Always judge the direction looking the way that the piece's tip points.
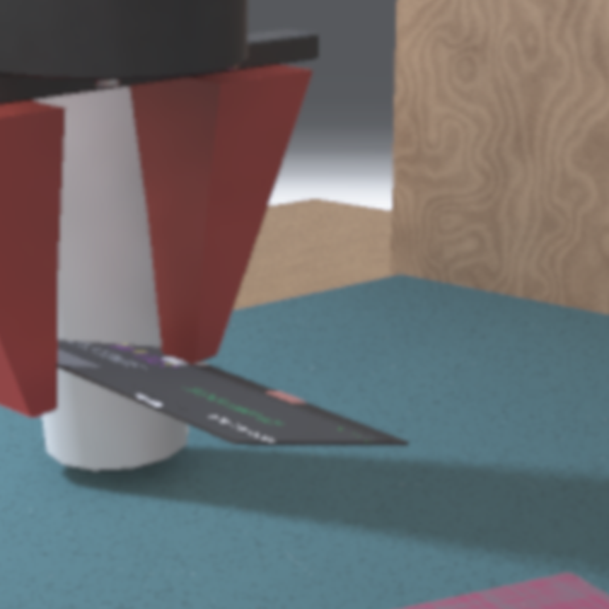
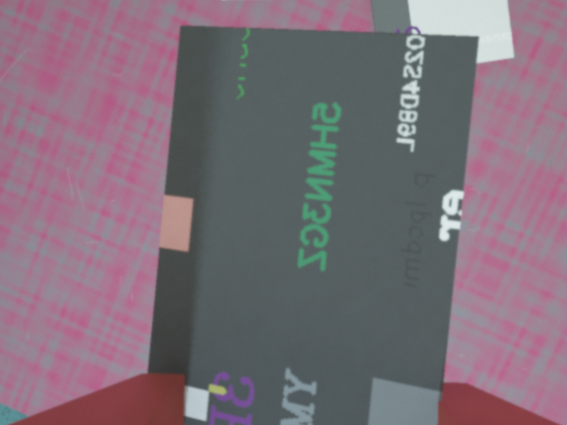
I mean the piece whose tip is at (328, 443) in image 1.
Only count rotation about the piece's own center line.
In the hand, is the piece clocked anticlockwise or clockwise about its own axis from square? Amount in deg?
16 degrees anticlockwise
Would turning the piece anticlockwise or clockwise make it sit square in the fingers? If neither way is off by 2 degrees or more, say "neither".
Clockwise
